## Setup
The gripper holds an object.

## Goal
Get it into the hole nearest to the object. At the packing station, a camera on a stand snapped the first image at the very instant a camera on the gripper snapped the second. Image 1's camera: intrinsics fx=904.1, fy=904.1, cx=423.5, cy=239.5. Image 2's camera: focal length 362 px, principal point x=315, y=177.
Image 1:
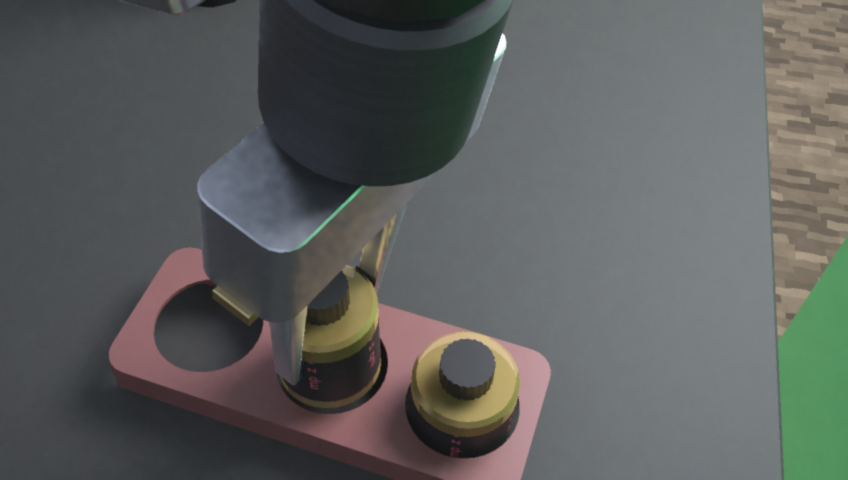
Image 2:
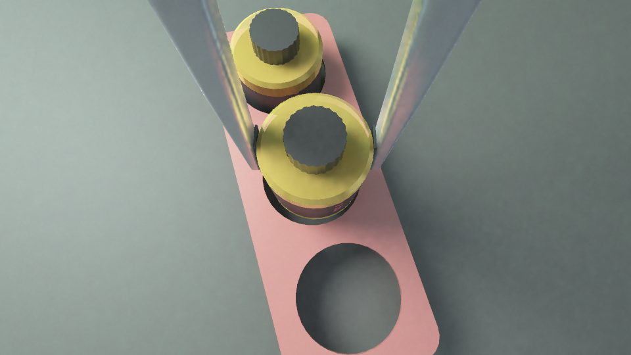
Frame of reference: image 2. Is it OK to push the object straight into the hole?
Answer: Yes. It's lined up and straight, so slide it straight in.
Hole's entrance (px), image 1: x=332, y=363
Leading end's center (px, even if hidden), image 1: x=330, y=364
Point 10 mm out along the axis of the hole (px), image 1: x=331, y=352
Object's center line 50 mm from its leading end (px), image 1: x=322, y=303
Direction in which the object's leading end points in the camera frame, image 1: [-0.01, 0.63, 0.78]
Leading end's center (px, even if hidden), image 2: x=315, y=175
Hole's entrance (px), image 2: x=311, y=176
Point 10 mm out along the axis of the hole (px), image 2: x=312, y=171
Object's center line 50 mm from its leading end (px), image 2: x=315, y=146
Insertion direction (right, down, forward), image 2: [-0.02, 0.25, 0.97]
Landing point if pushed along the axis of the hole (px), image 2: x=315, y=175
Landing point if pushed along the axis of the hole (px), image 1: x=330, y=365
